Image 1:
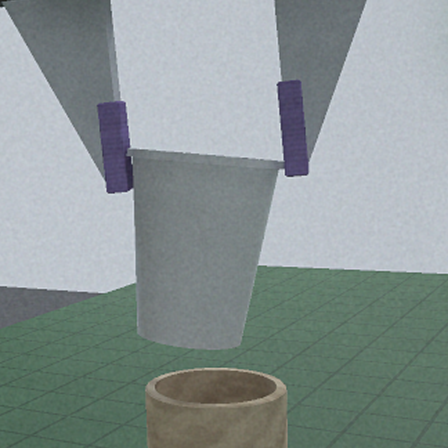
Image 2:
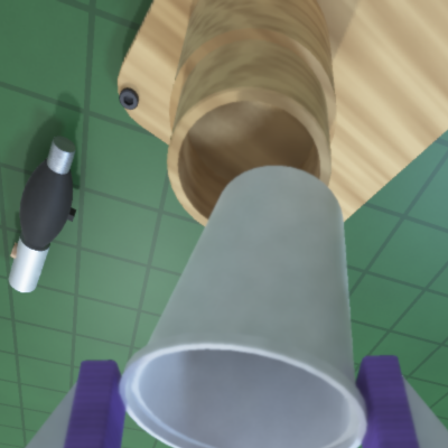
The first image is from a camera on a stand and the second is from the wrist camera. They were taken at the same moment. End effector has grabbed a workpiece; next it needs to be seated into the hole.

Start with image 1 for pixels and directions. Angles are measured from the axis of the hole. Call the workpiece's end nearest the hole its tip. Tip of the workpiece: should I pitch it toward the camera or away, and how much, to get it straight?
Away, 2°

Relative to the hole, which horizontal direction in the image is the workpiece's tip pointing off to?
Left

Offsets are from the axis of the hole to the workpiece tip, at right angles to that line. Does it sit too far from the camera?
Yes.

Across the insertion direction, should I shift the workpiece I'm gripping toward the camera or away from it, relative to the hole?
I should shift it toward the camera.

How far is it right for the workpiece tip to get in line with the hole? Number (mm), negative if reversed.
6.3

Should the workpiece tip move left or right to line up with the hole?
right
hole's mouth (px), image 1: (215, 385)
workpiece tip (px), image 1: (188, 337)
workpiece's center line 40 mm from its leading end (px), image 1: (203, 182)
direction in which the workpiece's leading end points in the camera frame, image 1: [-0.08, 0.99, 0.08]
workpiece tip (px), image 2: (278, 223)
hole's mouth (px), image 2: (248, 174)
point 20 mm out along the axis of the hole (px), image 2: (244, 236)
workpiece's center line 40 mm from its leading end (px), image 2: (247, 383)
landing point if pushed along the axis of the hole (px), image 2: (279, 189)
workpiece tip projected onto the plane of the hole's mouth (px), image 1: (190, 381)
